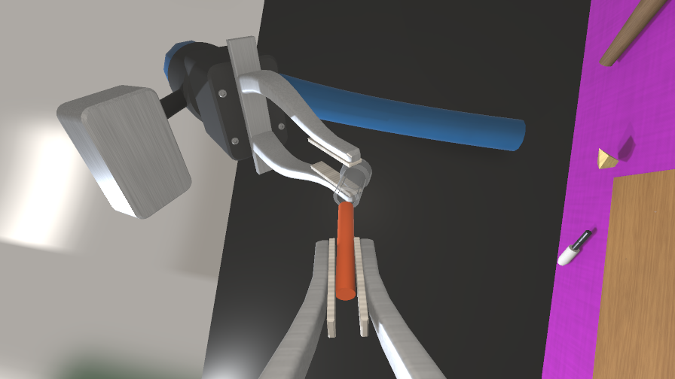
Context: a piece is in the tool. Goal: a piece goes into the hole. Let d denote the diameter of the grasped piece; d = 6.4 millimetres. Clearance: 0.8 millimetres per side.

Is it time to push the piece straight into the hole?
Not yet. Tilt the piece's tail end 12° left and 4° away from the camera, pivoting on its tip. Move the piece 0.0013 m left and 0.0034 m towards the camera. Then guide it straight in.
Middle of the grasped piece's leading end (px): (346, 207)
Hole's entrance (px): (346, 198)
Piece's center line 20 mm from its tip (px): (345, 241)
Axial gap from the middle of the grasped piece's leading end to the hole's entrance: 0.0017 m
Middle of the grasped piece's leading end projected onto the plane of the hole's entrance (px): (346, 204)
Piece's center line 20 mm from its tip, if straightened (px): (333, 240)
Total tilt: 13°
